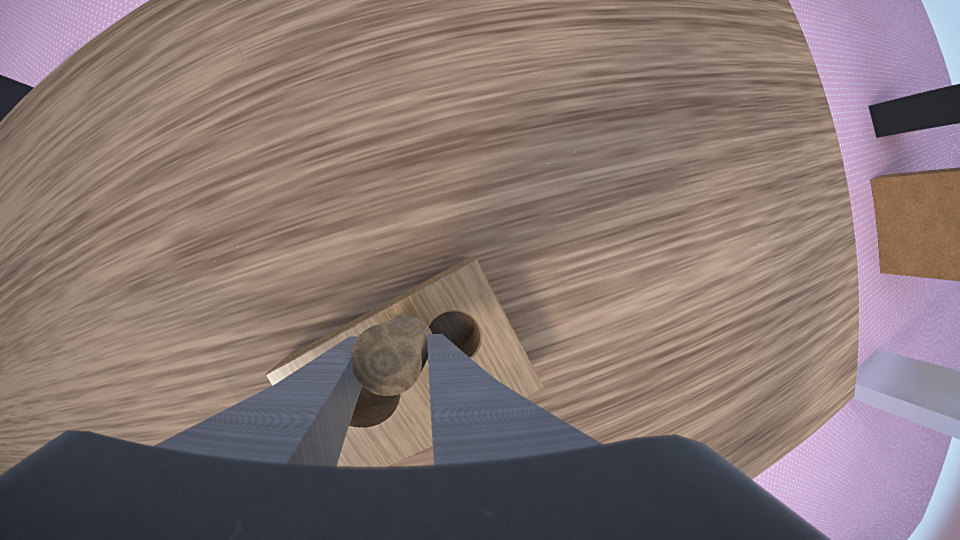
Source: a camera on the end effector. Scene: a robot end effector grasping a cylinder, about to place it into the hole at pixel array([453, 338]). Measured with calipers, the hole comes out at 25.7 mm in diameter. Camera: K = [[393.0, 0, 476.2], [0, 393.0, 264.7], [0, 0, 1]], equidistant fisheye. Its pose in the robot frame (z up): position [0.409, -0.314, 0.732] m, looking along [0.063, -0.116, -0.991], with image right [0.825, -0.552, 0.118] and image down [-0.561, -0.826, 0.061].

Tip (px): (408, 341)
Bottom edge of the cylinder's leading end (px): (408, 366)
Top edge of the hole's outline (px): (453, 311)
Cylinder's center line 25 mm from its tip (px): (400, 348)
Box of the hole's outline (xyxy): [426, 311, 480, 363]
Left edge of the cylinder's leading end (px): (383, 341)
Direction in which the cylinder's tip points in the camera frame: [-0.04, 0.08, 1.00]
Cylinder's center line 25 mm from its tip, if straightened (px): (405, 357)
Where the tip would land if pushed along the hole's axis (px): (409, 337)
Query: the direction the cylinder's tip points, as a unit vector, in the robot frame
[-0.02, -0.16, -0.99]
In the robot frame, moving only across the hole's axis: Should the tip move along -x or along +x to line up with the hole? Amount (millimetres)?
17 mm +x
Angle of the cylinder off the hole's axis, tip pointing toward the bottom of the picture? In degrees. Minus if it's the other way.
8.3
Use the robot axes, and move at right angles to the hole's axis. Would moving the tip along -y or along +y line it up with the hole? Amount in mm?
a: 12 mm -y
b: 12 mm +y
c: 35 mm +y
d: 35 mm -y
a
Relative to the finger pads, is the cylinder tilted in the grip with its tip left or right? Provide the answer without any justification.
Right
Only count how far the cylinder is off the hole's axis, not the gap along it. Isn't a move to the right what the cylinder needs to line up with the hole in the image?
Yes
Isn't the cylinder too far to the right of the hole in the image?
No
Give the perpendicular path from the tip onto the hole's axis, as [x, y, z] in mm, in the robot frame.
[17.2, -12.0, 0.0]
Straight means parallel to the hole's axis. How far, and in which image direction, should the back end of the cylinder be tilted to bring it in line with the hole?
4.1° to the right
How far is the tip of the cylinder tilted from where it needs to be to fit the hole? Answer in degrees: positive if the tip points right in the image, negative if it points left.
+4.1°
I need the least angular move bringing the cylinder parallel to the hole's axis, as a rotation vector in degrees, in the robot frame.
[9, -1, 0]
